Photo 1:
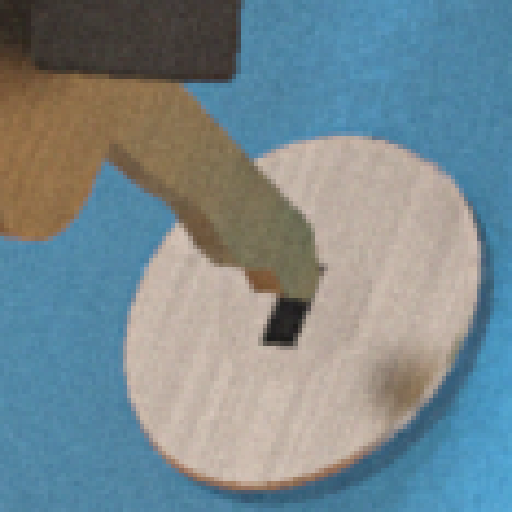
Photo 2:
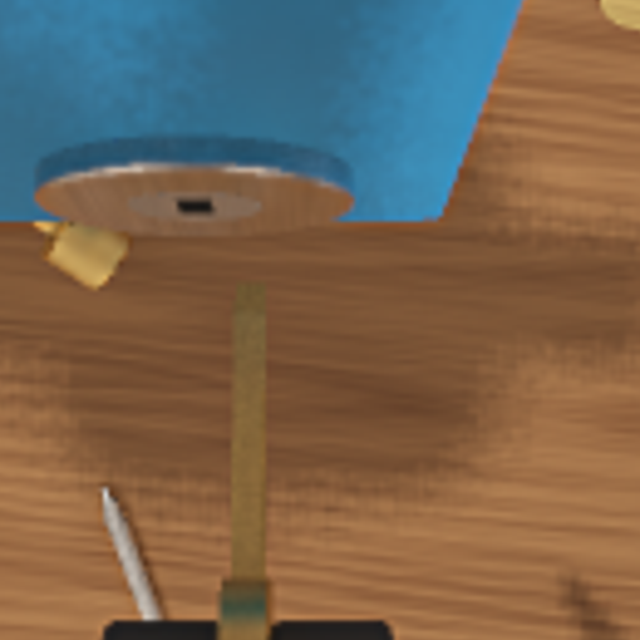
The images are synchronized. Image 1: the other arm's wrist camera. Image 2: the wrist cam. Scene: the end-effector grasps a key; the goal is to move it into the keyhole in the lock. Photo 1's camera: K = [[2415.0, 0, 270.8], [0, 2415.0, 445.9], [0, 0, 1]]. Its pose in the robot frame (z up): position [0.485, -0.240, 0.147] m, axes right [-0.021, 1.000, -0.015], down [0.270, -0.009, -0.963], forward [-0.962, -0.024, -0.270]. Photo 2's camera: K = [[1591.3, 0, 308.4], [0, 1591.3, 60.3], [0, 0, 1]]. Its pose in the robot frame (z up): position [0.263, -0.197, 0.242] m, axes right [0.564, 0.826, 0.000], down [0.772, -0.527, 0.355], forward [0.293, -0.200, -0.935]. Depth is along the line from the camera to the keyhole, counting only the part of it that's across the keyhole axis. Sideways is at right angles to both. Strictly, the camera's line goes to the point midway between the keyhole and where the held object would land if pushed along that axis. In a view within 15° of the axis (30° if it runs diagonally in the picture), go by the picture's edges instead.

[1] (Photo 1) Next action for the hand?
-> Shift the key 0.14 cm left and 0.53 cm away from the camera. Then slide it straight in.
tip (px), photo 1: (300,285)
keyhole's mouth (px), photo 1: (292,305)
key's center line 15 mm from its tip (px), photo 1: (195,177)
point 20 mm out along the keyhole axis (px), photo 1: (156,167)
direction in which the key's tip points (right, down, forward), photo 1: [0.47, 0.42, 0.78]
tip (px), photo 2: (251,285)
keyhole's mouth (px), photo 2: (195,206)
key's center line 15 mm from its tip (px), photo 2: (249,452)
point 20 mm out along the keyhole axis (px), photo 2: (190,426)
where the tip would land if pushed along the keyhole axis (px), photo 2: (252,209)
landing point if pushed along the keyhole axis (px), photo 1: (344,331)
